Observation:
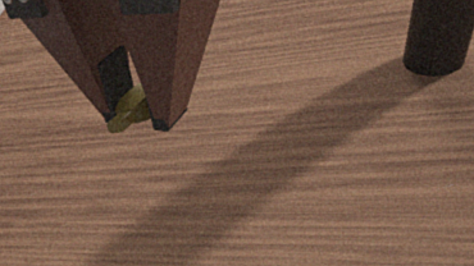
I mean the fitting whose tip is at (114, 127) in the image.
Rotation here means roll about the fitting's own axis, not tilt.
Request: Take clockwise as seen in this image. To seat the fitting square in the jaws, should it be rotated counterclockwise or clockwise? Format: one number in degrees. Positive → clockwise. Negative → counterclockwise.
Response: +14
